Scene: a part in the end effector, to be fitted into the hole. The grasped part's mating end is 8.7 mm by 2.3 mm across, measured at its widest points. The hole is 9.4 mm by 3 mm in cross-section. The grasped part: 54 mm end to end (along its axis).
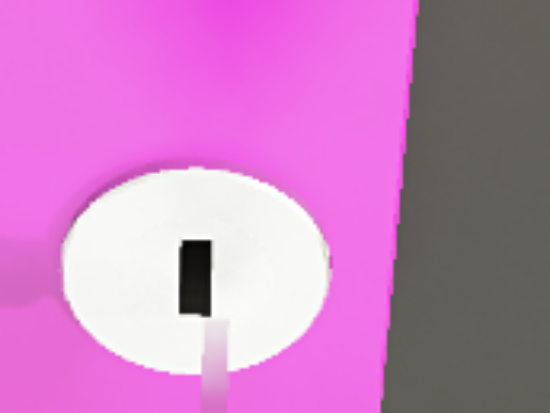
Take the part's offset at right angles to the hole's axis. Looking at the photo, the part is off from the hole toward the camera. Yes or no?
No
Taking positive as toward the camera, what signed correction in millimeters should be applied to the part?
+2.8 mm
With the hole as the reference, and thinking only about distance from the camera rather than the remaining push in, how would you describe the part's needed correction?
Closer to the camera
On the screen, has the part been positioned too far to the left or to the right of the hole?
It has been positioned too far to the right.
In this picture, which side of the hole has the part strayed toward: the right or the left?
It has strayed toward the right.
